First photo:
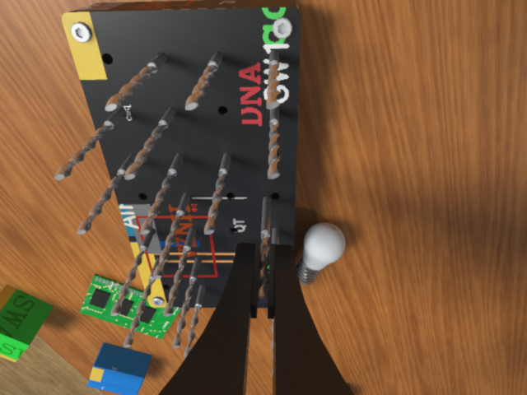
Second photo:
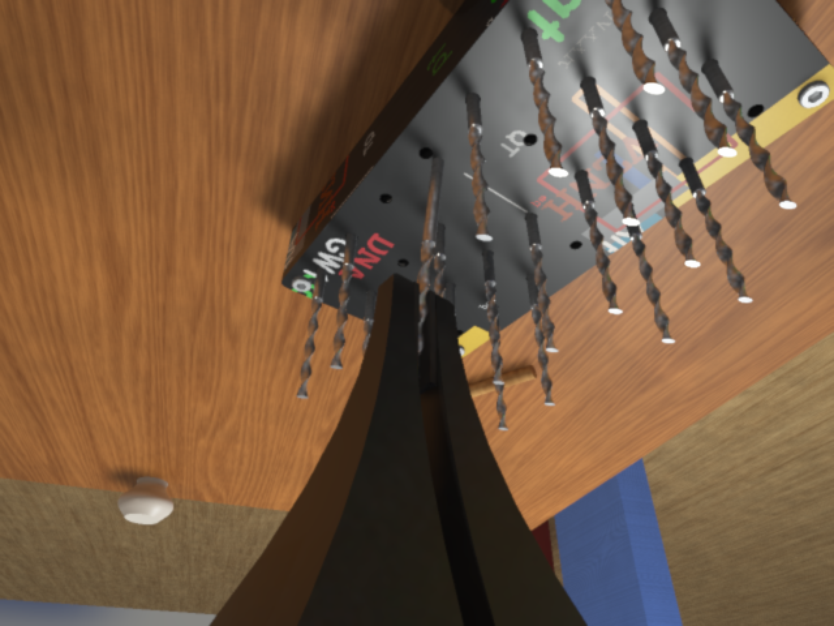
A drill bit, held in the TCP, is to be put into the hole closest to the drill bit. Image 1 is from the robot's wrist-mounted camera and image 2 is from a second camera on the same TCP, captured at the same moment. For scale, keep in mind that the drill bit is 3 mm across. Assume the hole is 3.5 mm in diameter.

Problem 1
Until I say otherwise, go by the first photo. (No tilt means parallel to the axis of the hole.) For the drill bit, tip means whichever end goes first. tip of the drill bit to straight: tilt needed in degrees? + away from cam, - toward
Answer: -8°

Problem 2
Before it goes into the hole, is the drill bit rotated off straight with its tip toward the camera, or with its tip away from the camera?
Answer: It's rotated with its tip away from the camera.

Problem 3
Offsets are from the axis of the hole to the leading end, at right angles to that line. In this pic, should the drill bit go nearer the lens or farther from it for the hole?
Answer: Nearer

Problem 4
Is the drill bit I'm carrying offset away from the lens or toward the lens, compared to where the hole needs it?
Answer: It's offset away from the lens.

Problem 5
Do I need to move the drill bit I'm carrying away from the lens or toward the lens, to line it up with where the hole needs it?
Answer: I need to move it toward the lens.

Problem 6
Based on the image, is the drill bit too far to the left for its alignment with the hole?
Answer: Yes
